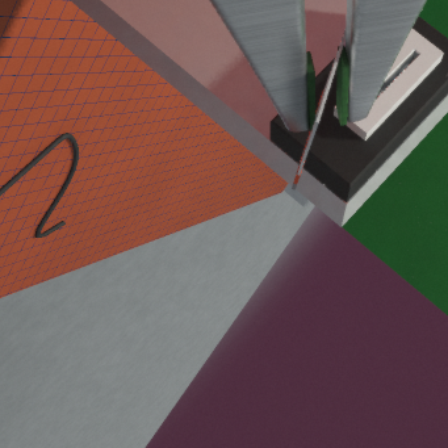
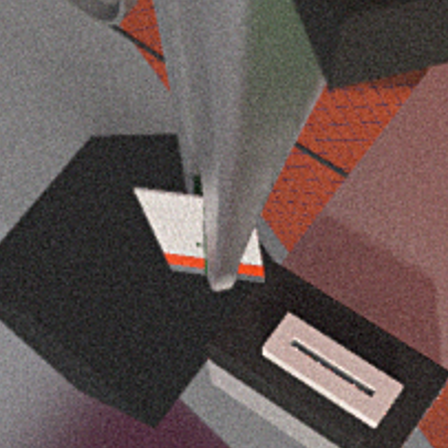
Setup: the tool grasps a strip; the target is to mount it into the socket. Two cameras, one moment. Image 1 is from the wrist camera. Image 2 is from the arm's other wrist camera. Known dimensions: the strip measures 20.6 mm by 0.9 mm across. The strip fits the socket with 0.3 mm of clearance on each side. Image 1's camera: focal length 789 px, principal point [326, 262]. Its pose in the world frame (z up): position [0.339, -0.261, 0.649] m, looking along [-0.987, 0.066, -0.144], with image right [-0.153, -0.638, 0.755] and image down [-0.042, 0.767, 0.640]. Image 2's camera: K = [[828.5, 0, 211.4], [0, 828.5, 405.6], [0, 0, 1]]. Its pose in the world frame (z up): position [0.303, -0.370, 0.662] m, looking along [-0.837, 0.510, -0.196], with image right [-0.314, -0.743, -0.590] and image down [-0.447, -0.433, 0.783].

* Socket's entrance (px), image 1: [390, 79]
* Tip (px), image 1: [306, 148]
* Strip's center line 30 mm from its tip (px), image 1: [325, 92]
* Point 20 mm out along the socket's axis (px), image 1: [402, 34]
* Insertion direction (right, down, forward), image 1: [-0.06, 0.28, 0.96]
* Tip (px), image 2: [218, 274]
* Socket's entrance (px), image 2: [331, 366]
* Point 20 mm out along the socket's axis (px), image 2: [339, 332]
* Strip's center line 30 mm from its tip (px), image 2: [199, 217]
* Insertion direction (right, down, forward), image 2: [0.06, 0.29, 0.96]
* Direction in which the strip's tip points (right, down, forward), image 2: [0.12, 0.19, 0.97]
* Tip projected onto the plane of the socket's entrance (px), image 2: [220, 290]
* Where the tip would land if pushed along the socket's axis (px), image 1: [305, 162]
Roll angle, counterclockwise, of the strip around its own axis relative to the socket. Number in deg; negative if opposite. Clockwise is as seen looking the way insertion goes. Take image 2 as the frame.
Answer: 25
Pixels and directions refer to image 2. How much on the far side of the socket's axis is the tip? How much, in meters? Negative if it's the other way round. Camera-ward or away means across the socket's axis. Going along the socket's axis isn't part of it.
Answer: 0.0176
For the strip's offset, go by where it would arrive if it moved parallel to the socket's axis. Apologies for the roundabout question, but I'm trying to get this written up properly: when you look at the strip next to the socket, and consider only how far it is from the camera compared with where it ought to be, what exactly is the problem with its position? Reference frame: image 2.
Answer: It's too far from the camera
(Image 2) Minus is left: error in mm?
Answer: -25.4 mm
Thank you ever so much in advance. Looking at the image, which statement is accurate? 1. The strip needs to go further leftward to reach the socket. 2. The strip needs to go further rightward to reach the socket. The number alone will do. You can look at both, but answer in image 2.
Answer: 2
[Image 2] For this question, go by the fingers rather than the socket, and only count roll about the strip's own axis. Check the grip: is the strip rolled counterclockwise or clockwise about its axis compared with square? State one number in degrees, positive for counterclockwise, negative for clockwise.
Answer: -28
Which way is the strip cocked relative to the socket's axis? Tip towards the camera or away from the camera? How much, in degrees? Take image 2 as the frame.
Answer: Away, 6 deg
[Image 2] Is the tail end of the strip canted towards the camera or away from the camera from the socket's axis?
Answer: Towards
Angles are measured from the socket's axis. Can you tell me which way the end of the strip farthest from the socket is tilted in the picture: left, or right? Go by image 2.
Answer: Left
